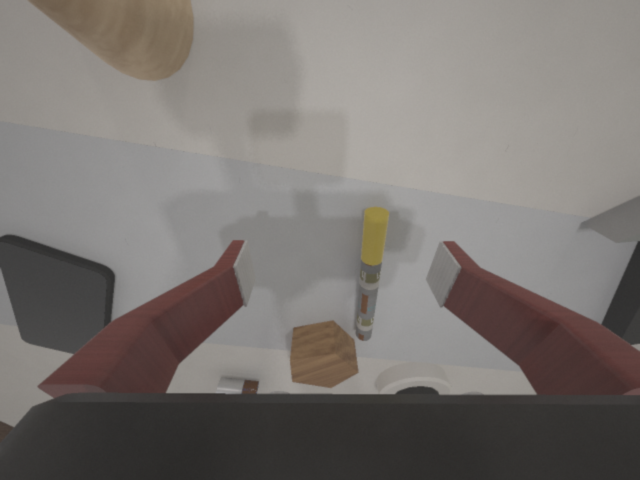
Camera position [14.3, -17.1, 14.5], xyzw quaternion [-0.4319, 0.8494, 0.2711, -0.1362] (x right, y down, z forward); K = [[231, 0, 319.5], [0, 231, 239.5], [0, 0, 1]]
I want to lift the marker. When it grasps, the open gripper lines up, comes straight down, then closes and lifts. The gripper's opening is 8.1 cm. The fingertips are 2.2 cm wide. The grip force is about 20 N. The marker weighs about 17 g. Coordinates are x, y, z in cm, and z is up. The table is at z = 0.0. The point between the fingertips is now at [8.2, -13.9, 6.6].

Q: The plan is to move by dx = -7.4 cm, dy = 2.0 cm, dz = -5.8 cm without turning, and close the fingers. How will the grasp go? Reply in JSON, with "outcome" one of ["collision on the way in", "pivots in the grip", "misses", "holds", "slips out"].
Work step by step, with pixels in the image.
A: Open fingertips: [317, 281] and [414, 281]
Their height above the table: 0.8 cm
Way in: clear.
The fingers overlap it by 0.8 cm from their tips.
Width at the pads: 1.5 cm
Once gripped, the pads press on it head-on.
Weight: about 17 g
Center of mass: [368, 285], 0.4 cm horizontally from the middle of where it's gripped
The pads can hold that.
Answer: {"outcome": "holds"}

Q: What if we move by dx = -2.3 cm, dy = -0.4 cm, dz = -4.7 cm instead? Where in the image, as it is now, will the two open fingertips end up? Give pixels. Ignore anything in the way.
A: [299, 233] and [422, 234]

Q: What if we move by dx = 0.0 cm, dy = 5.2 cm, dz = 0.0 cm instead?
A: [182, 305] and [335, 305]

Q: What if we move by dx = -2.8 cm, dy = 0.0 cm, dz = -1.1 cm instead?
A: [294, 279] and [442, 280]

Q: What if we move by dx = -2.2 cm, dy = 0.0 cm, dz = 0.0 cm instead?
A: [284, 287] and [448, 288]
